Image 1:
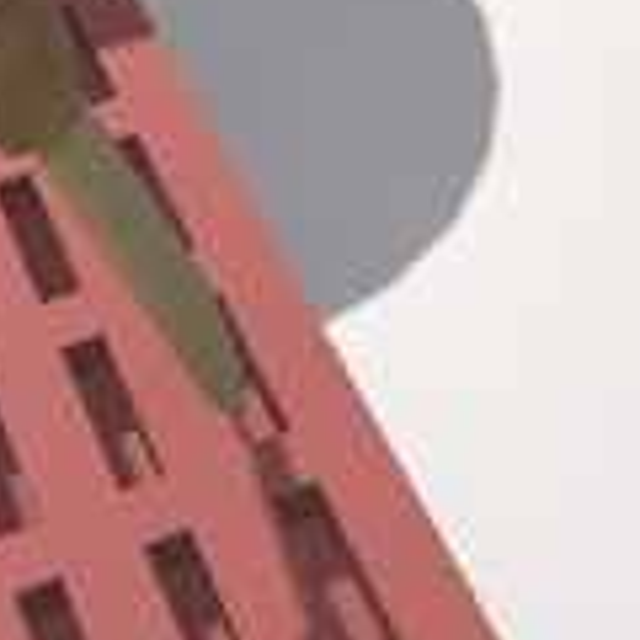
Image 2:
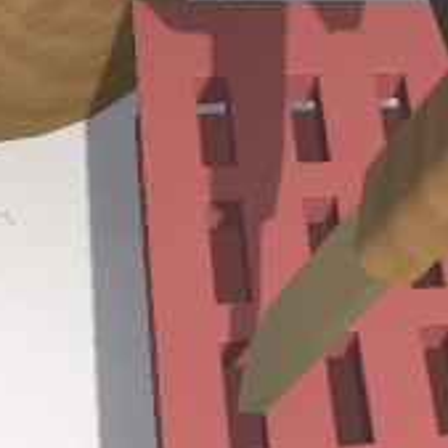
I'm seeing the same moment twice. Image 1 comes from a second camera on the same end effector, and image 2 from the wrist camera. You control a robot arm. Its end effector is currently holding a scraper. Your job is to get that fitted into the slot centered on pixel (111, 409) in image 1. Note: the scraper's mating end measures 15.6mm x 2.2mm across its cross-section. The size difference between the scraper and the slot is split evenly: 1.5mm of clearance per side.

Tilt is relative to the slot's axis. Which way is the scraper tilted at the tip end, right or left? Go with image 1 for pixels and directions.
Right
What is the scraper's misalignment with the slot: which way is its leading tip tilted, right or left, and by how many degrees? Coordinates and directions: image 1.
Right, 16 degrees
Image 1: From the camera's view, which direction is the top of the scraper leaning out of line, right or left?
Left
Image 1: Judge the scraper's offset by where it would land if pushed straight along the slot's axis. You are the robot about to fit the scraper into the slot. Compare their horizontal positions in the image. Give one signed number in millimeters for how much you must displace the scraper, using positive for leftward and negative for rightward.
+14.2 mm
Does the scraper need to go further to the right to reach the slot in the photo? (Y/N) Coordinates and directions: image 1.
N
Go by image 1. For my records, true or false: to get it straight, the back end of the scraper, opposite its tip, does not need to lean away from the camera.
True
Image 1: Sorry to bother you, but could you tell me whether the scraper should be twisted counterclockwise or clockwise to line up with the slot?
Counterclockwise
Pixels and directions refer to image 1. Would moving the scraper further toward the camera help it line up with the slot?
Yes
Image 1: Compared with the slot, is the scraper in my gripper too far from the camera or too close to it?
It's too far from the camera.
